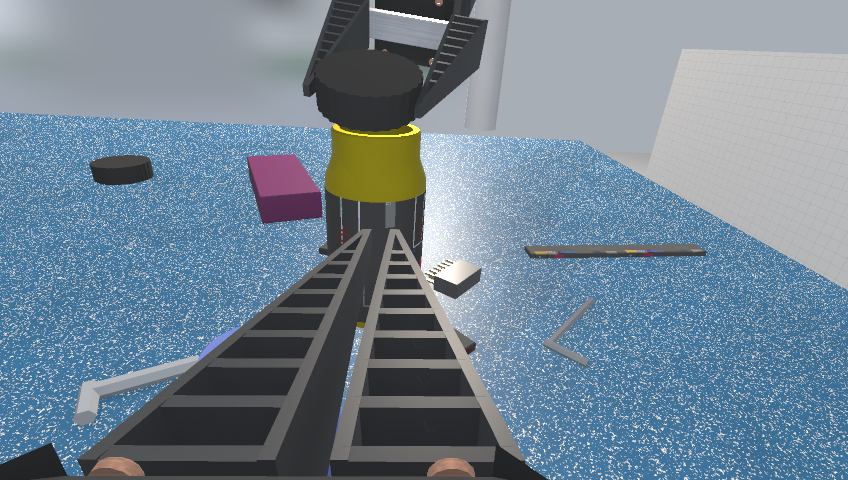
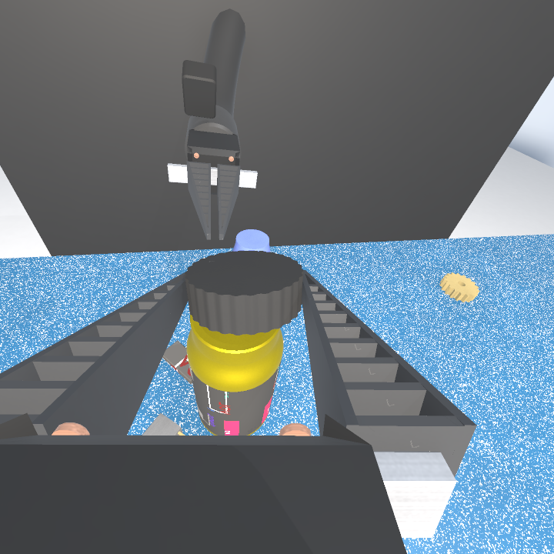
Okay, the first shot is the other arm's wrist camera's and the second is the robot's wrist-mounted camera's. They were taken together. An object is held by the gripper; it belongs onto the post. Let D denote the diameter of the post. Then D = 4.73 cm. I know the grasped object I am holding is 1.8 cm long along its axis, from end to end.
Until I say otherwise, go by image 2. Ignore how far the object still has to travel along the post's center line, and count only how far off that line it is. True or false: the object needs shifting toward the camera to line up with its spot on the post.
False

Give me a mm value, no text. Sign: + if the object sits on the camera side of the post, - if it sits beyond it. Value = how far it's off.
2.9

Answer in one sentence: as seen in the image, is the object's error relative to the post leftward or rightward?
Its error is rightward.

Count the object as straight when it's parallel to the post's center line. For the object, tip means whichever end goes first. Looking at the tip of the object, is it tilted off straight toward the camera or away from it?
Toward

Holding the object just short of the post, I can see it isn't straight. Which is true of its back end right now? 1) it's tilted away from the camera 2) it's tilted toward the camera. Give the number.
1

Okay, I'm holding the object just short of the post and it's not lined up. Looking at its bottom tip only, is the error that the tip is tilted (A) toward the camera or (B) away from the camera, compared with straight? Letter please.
A

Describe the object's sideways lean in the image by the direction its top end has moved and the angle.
Left, 4°
